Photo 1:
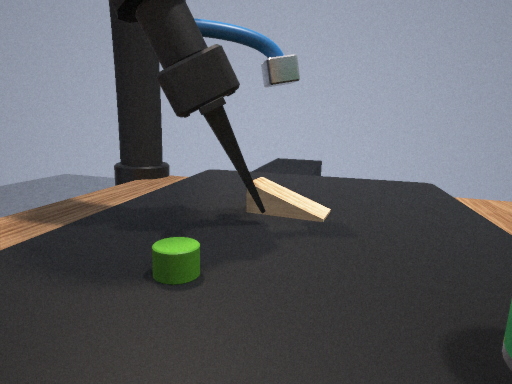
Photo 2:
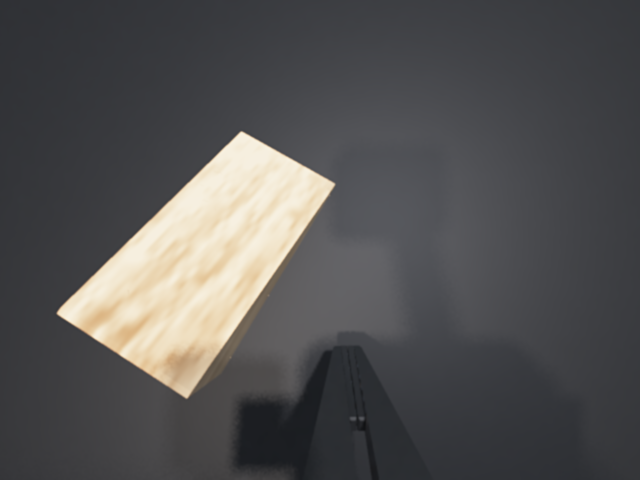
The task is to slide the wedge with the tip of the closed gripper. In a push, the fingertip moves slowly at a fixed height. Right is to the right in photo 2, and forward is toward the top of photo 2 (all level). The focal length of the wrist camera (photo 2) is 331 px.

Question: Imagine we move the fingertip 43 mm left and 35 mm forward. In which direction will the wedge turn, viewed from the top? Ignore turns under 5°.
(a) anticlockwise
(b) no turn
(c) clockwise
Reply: a

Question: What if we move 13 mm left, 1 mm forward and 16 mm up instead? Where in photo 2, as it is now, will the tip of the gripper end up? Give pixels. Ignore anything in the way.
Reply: (305, 355)

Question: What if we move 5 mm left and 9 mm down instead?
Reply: (332, 346)
